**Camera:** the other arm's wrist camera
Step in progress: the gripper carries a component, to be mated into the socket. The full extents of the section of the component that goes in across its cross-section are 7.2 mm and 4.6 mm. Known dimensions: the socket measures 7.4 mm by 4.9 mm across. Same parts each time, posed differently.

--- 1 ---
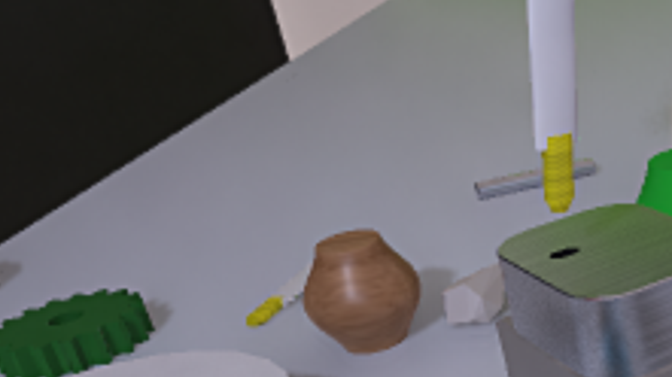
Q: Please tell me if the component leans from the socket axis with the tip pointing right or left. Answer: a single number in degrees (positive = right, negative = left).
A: -8

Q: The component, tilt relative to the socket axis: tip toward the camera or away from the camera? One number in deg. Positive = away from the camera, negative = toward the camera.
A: 6

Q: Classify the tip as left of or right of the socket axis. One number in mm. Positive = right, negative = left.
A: 1
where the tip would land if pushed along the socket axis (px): (569, 257)

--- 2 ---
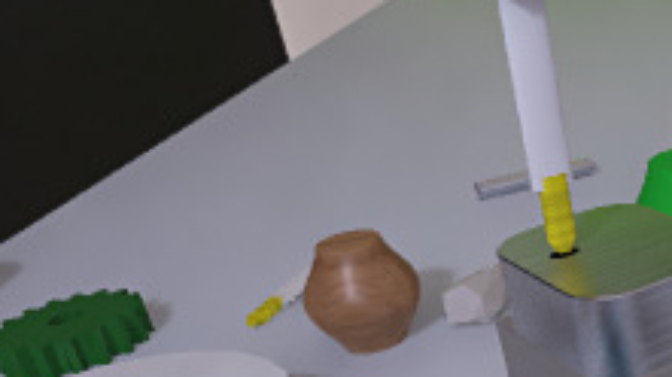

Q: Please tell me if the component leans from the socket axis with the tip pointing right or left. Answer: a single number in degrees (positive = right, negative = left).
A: -2

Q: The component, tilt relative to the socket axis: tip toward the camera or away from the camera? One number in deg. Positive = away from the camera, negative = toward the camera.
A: -1

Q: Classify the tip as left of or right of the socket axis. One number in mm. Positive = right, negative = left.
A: 0
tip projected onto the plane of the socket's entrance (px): (564, 253)

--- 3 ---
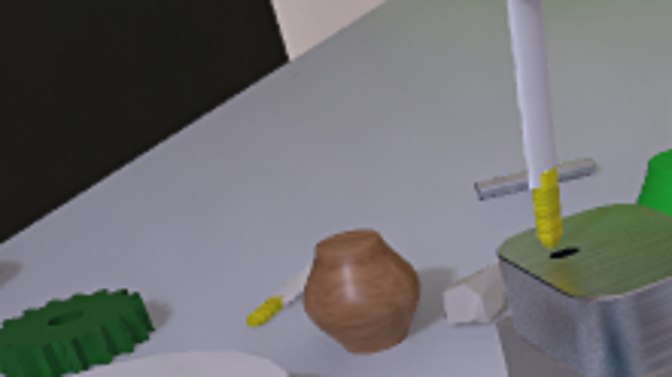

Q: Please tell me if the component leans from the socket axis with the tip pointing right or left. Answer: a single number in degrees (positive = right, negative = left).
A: -5

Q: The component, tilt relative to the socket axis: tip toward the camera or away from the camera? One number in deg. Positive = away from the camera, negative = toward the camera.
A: 4

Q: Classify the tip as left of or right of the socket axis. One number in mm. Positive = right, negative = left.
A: -3
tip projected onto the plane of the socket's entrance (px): (553, 254)

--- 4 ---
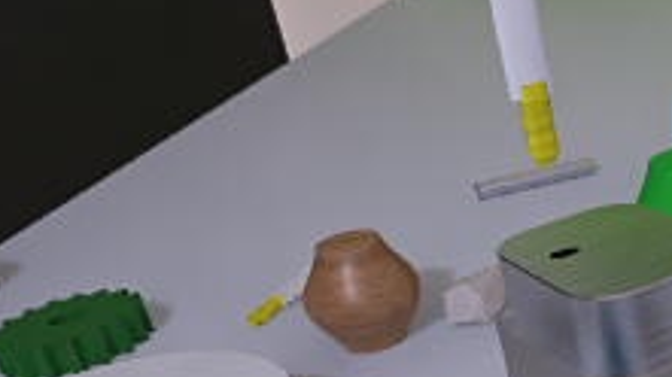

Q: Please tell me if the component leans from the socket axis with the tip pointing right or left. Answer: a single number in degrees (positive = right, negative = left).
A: 0

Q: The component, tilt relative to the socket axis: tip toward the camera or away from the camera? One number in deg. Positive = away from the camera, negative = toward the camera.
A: 0

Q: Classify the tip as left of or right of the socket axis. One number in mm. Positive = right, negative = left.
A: 0
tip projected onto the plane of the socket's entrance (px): (564, 253)

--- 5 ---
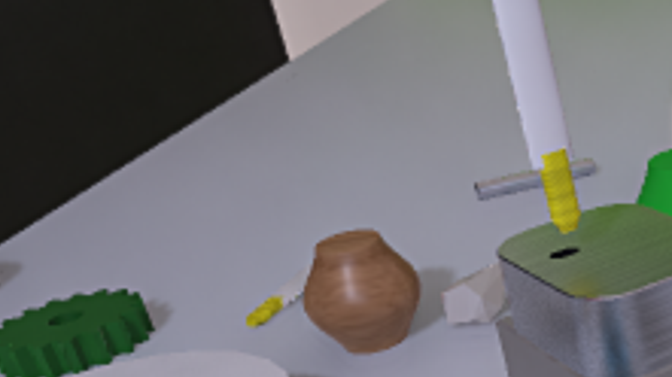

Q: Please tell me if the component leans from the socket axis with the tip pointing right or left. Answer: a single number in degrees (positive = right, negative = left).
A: 2

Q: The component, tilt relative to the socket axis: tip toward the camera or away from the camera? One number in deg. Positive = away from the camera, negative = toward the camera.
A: -4

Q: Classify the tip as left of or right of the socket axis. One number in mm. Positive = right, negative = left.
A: 2
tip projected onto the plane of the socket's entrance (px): (574, 255)

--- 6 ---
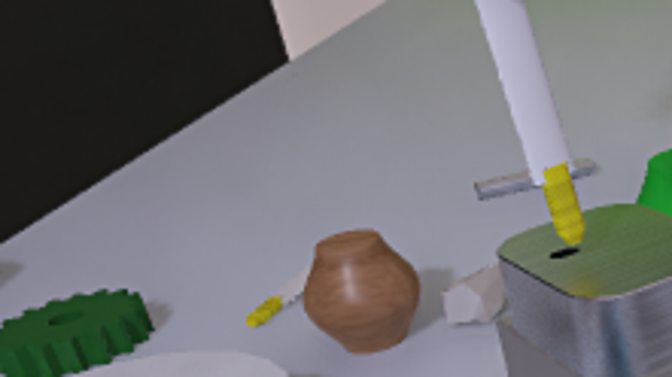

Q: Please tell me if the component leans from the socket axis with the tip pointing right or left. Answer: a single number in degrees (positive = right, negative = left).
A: 6

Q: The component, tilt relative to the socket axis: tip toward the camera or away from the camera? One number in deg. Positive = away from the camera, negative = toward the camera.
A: -2

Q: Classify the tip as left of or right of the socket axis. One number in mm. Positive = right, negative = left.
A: 3
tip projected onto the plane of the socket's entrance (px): (578, 258)

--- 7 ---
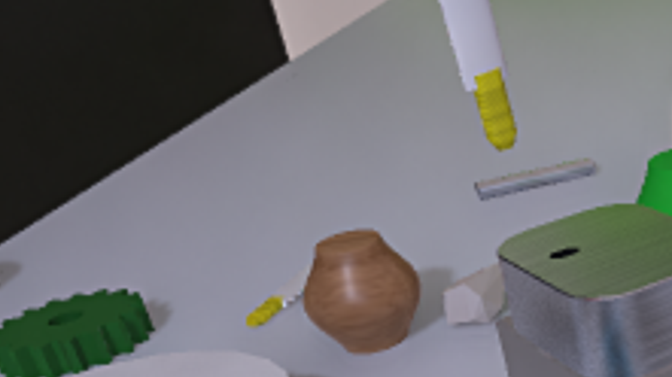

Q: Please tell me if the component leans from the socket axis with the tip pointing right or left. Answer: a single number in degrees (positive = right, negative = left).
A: 3

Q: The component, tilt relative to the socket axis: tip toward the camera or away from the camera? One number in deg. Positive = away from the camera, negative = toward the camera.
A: 10

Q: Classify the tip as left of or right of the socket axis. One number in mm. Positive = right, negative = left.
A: -8
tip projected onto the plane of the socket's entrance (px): (528, 252)
